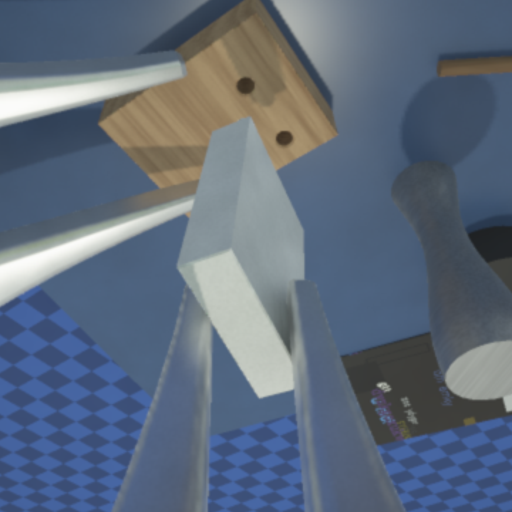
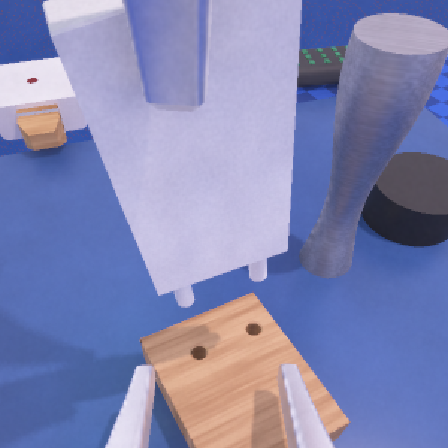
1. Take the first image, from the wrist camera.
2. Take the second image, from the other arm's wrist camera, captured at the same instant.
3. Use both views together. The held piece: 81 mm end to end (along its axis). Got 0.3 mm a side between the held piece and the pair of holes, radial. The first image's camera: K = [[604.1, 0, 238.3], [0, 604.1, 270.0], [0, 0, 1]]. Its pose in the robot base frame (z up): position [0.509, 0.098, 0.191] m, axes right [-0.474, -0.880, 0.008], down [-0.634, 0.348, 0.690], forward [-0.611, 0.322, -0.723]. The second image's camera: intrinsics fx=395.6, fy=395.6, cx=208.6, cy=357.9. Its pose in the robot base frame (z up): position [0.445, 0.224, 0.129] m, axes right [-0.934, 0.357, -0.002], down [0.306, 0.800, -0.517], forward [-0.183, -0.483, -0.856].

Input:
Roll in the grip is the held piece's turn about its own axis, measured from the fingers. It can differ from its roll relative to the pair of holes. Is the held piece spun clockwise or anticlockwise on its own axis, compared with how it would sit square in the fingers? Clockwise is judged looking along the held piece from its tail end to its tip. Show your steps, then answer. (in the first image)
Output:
Across its tip, its midline runs from [253, 164] to [270, 158]
Square in the fingers, that would run from [253, 161] to [271, 161]
So it's rolled about 25° anticlockwise
Answer: Anticlockwise

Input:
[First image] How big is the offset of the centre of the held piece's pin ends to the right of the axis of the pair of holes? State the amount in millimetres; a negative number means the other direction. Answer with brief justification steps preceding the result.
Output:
Tip at [262, 161], pair of holes at [265, 113]
Gap along the axis ≈ 34.9 mm
Pushed straight in, it lands at [258, 107]
Its miss has a component of 6.7 px to the left
Scale that way ≈ 2.75 px/mm
Offset = 6.7 / 2.75 = 2.4 mm
Answer: -2.4

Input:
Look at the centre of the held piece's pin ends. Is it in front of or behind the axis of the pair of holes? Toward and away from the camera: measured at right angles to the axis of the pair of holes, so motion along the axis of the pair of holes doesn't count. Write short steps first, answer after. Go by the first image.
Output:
The first image: tip at [262, 161], pair of holes at [265, 113]
The second image: tip at [222, 288], pair of holes at [226, 339]
Let g be the gap along the axis, d the offset away from the first image's camera, and s the offset to the right in the first image
s ≈ -2.4 mm
In the first image it looks 14.6 mm out along the axis: 0.49 g + 0.87 d + 0.01 s = 14.6
In the second image it looks -2.7 mm across the axis (right is positive): 1.0 d - 0.04 s = -2.7
Solving: g = 34.8 mm, d = -2.8 mm
Answer: In front

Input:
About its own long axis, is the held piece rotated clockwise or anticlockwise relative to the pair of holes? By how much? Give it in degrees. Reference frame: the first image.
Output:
10° clockwise

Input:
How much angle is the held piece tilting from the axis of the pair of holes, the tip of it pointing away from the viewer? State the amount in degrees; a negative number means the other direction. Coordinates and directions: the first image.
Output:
+8

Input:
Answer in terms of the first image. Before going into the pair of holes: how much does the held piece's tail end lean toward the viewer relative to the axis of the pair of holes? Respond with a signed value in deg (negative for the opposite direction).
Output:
+8

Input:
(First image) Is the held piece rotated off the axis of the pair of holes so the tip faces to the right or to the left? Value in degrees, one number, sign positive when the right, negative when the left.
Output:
+4

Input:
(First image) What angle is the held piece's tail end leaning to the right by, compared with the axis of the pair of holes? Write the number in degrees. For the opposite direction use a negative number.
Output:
-4
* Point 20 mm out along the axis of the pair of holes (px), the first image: [268, 143]
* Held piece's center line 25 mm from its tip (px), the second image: [212, 234]
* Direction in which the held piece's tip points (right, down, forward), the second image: [0.14, 0.46, 0.88]
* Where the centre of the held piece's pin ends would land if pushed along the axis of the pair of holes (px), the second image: [220, 344]

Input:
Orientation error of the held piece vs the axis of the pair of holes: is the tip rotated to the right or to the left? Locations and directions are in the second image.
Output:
Right

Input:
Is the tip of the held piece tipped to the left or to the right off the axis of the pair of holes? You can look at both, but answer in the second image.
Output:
Right
